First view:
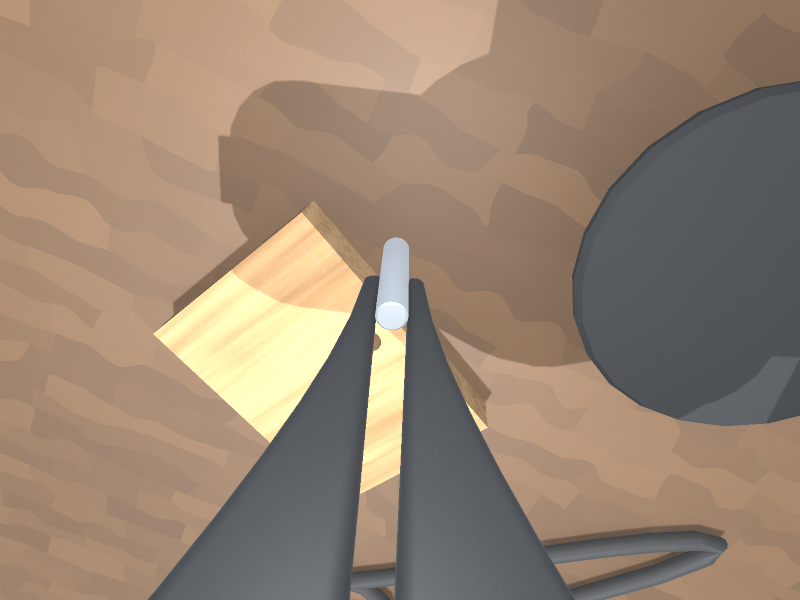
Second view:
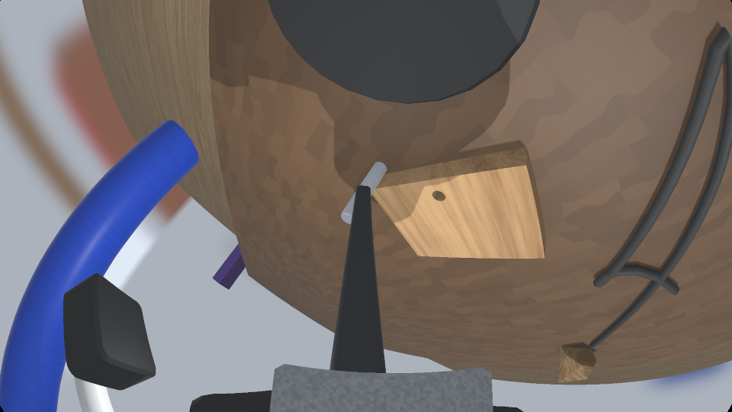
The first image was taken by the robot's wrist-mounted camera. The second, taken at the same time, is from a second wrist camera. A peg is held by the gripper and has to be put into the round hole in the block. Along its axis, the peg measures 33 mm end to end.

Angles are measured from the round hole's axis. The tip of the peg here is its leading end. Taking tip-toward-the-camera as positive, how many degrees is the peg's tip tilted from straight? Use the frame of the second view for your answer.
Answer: -5 degrees
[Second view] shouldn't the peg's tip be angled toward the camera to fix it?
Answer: yes
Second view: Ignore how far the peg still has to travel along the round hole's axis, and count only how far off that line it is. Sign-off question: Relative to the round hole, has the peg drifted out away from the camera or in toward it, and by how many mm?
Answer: In toward the camera, 2 mm
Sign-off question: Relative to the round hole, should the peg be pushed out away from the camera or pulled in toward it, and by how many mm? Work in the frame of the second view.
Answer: Out away from the camera, 2 mm
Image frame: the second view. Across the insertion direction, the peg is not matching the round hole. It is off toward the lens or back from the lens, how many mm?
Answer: Toward the lens, 2 mm.
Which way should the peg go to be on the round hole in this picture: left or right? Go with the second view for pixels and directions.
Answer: right
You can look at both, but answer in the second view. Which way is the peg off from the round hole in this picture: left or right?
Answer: left
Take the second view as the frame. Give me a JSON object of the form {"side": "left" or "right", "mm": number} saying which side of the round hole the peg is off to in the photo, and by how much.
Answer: {"side": "left", "mm": 30}
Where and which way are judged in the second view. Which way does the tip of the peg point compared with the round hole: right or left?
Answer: Left
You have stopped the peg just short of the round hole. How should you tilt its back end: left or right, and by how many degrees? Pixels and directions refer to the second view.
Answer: Left, 2°
